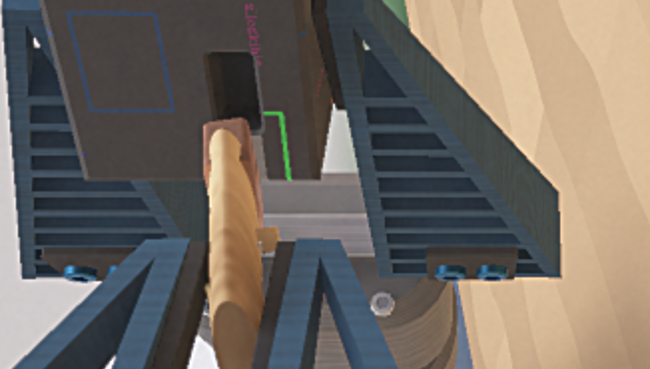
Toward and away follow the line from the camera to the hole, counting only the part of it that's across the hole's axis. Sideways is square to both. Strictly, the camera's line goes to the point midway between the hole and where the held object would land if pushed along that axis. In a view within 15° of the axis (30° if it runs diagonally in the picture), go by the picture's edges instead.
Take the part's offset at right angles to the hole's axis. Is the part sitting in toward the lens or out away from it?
out

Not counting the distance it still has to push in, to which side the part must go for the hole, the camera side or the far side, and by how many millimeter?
To the camera side, 4 mm.

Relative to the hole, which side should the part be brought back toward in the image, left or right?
Left

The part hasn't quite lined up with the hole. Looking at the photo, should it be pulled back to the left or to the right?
It should be pulled back to the left.

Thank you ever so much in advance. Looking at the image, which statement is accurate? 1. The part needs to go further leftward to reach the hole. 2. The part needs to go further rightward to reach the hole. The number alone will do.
1

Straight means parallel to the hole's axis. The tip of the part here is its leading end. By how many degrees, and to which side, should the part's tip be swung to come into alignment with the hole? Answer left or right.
10 degrees, right

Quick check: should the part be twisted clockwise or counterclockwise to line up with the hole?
clockwise

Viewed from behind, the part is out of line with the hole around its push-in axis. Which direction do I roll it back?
Clockwise

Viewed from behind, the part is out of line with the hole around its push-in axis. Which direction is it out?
Counterclockwise

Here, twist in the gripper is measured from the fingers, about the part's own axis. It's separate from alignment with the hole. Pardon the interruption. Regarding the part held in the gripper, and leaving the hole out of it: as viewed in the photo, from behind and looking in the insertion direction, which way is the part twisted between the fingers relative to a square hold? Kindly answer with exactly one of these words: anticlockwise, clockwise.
anticlockwise

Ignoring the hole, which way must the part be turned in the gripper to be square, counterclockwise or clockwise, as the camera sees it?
It must be turned clockwise in the gripper.
